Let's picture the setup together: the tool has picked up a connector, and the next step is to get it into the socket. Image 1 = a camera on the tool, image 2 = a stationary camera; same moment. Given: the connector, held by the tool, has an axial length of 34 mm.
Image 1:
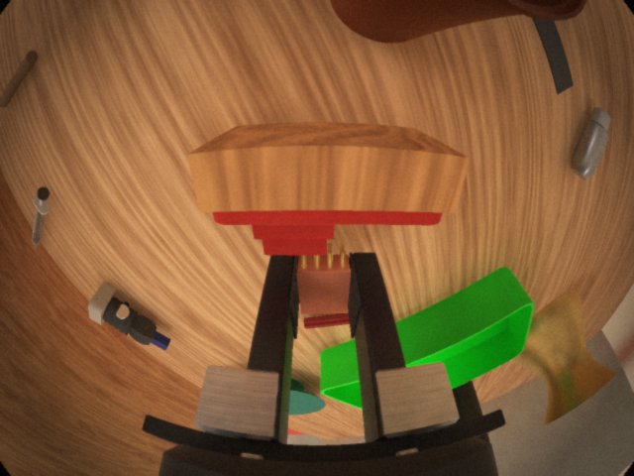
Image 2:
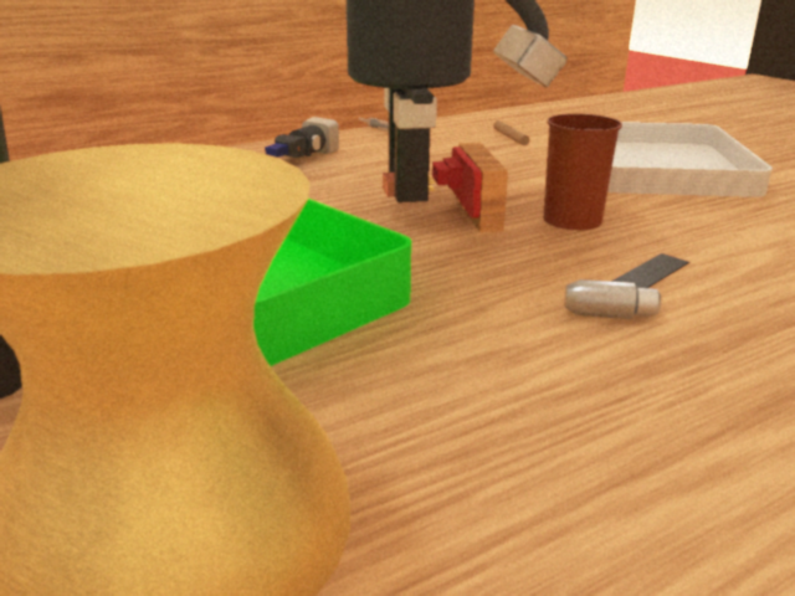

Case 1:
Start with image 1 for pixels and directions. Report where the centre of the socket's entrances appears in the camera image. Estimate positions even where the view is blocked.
(296,245)
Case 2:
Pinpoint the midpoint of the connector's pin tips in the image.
(323,248)
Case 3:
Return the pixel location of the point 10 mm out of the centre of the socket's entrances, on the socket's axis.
(297,266)
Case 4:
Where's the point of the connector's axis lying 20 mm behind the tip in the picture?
(323,284)
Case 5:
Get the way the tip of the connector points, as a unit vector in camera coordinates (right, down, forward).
[-0.02, -0.83, -0.56]
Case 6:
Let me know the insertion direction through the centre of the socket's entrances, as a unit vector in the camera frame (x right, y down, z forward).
[0.00, -0.82, -0.57]
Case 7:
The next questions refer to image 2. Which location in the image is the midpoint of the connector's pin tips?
(431,183)
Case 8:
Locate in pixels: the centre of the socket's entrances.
(434,173)
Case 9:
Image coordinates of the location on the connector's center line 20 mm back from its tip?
(404,184)
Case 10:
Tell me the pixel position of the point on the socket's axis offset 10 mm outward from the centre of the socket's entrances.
(421,173)
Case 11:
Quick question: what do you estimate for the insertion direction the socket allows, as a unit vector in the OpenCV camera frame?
[0.99, -0.06, 0.14]
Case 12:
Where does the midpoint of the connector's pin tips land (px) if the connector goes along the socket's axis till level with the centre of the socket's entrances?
(437,182)
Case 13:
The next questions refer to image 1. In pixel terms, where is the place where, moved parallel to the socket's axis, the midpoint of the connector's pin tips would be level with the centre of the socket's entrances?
(323,239)
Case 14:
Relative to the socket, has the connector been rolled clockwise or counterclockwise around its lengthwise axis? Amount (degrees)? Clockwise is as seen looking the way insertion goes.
0 deg
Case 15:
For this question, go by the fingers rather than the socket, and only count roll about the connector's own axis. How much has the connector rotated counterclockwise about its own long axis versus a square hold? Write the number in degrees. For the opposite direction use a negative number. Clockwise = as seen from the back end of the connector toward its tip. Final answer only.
0
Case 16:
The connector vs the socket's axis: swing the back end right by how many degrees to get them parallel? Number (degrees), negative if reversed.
-1
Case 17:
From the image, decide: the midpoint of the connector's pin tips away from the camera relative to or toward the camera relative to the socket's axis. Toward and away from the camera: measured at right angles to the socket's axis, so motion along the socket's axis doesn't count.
away
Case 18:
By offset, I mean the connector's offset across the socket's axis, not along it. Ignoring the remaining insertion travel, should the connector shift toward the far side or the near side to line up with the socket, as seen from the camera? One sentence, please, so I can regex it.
It should shift toward the near side.
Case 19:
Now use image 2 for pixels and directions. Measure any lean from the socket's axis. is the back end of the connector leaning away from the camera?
no
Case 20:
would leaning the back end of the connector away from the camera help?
yes
